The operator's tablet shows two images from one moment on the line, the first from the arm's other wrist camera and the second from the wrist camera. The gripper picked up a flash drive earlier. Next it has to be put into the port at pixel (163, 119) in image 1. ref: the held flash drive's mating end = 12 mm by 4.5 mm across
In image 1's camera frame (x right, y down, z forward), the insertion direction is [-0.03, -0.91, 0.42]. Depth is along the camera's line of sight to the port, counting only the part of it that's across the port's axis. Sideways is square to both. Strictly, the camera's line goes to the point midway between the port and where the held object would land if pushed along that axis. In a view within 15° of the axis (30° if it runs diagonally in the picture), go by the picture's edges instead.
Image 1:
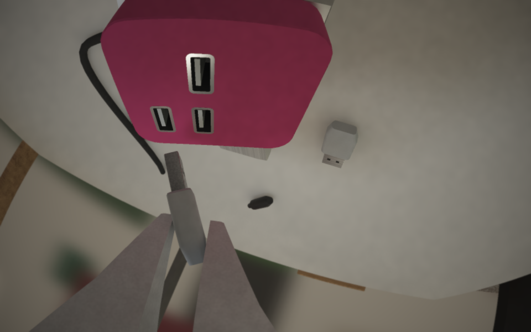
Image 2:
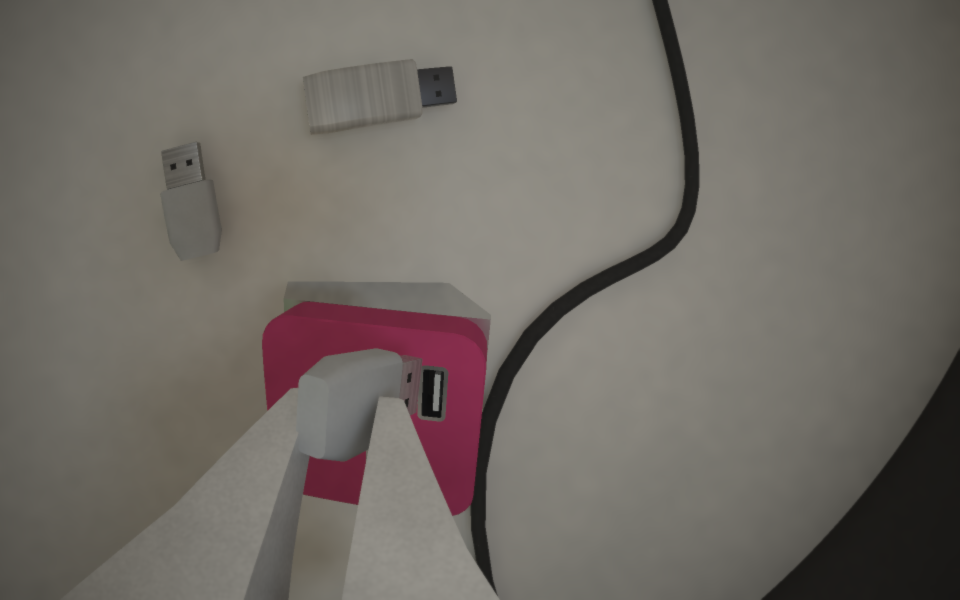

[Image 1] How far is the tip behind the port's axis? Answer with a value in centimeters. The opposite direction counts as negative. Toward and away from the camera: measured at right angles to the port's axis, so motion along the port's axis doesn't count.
0.54
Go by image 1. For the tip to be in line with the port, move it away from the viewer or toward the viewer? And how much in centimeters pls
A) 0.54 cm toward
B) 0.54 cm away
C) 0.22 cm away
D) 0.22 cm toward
A
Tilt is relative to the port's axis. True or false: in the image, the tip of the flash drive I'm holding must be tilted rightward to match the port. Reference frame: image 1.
True
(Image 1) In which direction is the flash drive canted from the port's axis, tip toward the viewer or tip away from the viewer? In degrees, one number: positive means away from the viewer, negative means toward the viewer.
-8.0
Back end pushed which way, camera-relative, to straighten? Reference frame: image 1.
Toward the camera.
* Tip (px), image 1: (173, 157)
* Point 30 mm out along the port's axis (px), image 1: (148, 211)
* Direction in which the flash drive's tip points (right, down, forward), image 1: [-0.27, -0.95, 0.16]
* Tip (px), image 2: (410, 383)
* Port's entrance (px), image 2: (432, 394)
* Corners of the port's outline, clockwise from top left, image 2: (423, 369), (444, 371), (441, 418), (421, 415)
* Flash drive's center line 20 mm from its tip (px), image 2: (360, 401)
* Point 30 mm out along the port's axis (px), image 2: (411, 464)
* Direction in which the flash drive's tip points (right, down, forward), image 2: [0.29, 0.01, 0.96]
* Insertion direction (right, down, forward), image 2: [0.02, -0.24, 0.97]
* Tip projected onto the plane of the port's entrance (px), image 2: (417, 366)
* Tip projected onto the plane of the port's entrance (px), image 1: (177, 131)
